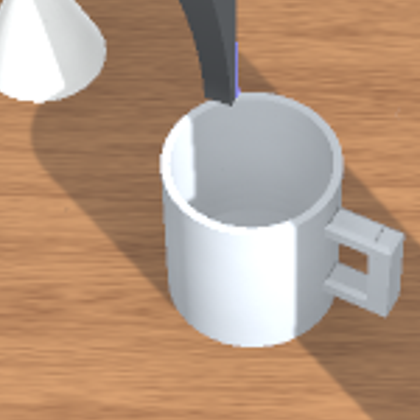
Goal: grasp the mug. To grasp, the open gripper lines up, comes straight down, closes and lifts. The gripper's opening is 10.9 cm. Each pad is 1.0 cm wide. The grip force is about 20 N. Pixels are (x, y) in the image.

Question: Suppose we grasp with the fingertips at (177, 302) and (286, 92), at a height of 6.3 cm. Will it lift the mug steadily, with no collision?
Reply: Yes.
